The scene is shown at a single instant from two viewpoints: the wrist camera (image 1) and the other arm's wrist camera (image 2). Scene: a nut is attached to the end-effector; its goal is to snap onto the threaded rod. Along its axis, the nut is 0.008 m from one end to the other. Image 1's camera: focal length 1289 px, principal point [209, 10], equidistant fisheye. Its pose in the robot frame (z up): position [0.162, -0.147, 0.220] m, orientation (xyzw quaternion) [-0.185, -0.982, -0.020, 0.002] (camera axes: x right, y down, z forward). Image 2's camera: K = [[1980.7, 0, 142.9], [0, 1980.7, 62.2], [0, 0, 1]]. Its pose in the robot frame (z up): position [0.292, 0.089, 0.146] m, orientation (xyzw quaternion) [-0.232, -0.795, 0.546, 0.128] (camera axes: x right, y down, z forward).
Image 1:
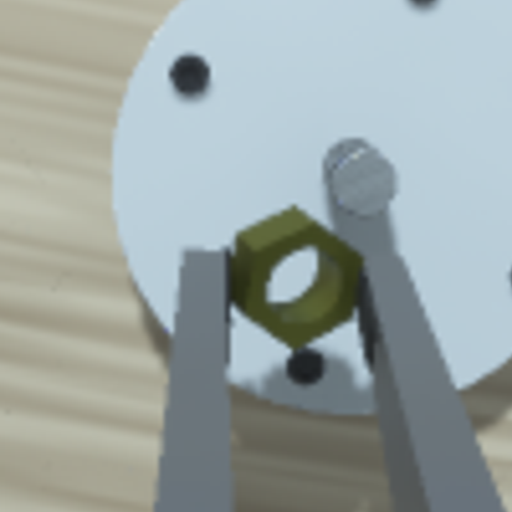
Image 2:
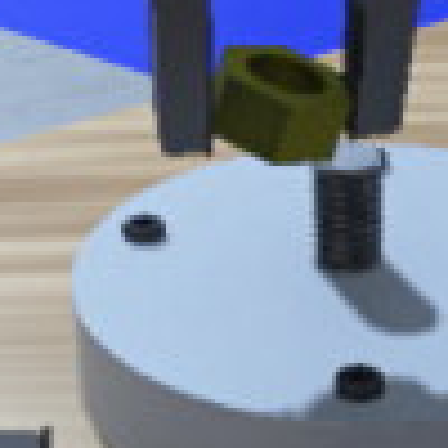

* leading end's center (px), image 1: [282, 267]
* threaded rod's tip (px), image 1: [365, 184]
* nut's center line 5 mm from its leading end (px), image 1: [295, 278]
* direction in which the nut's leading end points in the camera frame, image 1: [-0.31, -0.13, 0.94]
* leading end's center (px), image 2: [267, 133]
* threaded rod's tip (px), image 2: [345, 155]
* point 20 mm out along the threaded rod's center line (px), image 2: [344, 15]
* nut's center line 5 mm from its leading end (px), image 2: [278, 98]
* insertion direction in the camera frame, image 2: [0.05, 0.93, 0.37]
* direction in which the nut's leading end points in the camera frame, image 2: [-0.26, 0.88, 0.40]
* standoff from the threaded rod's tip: 9.1 mm
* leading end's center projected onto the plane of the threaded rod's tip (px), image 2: [269, 197]
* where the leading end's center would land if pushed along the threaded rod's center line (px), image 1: [278, 252]

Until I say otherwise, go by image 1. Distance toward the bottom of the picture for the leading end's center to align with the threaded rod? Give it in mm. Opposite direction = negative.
-10.0

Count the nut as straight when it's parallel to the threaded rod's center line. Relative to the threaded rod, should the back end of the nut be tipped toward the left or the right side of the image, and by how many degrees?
Toward the left side, 17 degrees

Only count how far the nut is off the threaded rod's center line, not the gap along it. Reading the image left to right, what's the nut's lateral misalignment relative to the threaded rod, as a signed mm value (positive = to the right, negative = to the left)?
-12.7 mm

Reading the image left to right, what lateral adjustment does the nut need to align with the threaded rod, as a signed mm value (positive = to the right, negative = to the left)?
+12.7 mm

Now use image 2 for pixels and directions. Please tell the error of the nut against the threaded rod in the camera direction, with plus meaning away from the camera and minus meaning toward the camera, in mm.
-12.7 mm
